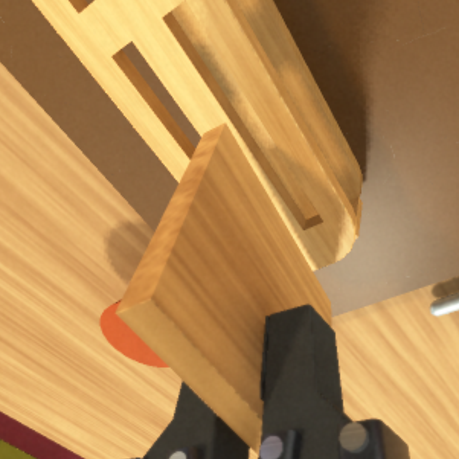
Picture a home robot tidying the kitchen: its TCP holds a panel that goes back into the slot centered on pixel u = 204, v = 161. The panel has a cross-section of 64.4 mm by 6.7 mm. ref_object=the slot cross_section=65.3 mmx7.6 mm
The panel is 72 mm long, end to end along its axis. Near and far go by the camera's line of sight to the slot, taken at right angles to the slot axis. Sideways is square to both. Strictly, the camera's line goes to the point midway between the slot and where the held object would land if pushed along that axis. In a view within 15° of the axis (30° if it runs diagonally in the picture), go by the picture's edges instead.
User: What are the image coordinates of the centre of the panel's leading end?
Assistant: (276, 229)
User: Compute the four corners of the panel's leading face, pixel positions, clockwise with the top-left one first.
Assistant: (203, 133), (225, 121), (331, 302), (313, 308)
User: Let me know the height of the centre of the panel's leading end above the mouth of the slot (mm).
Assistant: 9.9 mm
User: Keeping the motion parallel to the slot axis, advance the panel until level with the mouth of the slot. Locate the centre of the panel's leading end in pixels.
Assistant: (281, 211)
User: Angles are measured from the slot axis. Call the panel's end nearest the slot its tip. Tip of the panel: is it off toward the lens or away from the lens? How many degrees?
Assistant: Away from the lens, 6°
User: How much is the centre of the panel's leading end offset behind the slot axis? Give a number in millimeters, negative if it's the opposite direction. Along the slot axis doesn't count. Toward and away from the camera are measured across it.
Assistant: 2.8
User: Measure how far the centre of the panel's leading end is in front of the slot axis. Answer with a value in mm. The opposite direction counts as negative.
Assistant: -2.8
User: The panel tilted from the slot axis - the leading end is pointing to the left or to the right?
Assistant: left
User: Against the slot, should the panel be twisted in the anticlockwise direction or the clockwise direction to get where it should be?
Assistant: anticlockwise
